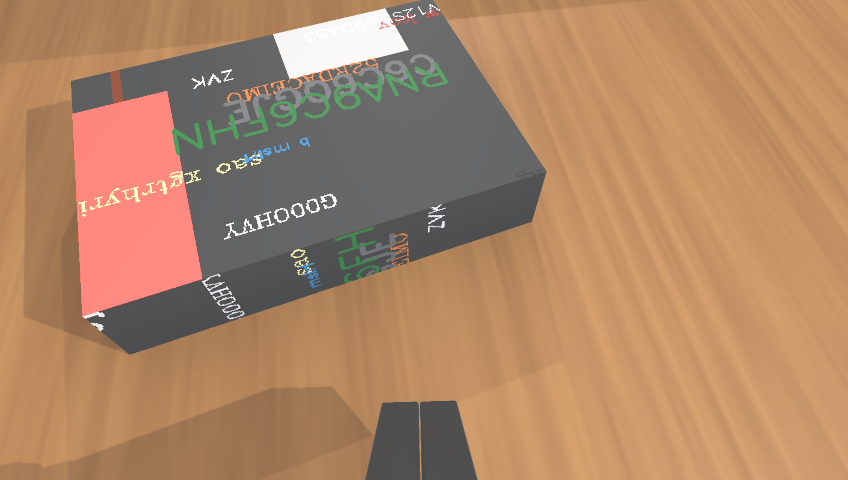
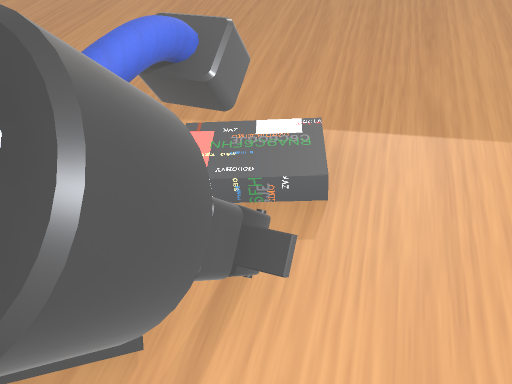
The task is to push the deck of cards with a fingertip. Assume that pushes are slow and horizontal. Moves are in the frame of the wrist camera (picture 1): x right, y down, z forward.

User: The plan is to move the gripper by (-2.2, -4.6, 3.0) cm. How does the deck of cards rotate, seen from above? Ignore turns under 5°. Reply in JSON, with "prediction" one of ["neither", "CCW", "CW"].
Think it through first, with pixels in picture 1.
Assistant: The push goes from (420, 461) to (323, 205).
In picture 1, it goes mostly up.
The center of mass is at (301, 151).
The push's line passes through the center of mass.
Pushing up, through the center of mass, slides it with almost no turn.
Answer: {"prediction": "neither"}
